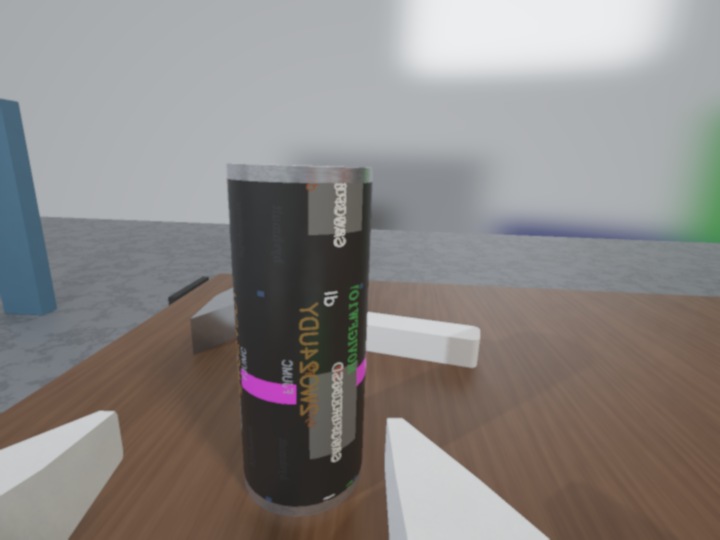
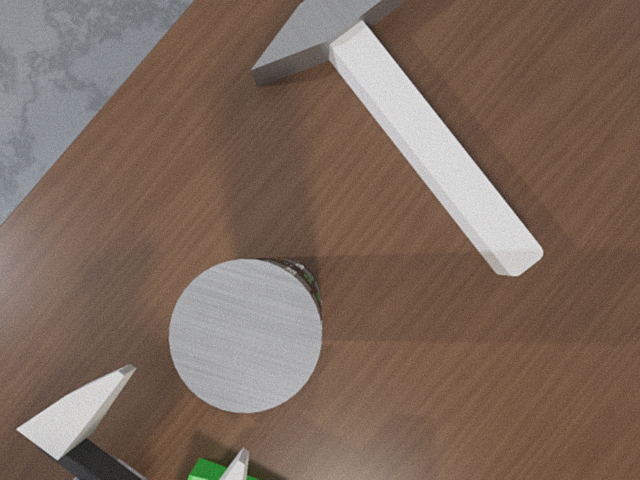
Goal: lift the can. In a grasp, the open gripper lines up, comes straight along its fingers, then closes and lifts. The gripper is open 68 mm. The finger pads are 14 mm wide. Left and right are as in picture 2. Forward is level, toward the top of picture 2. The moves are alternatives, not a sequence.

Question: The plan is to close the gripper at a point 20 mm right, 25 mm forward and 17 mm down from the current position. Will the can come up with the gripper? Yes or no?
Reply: No

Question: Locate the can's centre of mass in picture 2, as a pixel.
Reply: (268, 311)

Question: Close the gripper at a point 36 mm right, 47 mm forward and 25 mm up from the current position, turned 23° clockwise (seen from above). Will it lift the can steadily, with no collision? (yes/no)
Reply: yes

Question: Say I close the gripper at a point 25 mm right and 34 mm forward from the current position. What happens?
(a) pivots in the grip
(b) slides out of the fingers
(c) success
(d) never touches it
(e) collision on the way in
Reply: b

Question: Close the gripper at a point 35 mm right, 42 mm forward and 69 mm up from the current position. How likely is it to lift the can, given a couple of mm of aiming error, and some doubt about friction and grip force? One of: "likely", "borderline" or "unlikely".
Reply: likely
